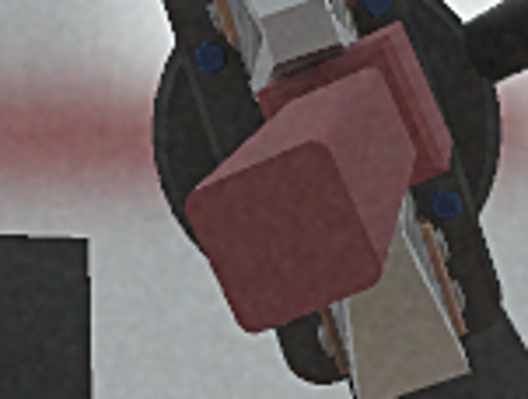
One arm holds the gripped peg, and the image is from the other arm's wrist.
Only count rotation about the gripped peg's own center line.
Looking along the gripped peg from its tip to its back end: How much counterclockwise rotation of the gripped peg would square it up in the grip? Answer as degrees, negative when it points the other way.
-5

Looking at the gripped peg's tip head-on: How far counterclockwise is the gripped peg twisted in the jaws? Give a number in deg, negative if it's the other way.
5
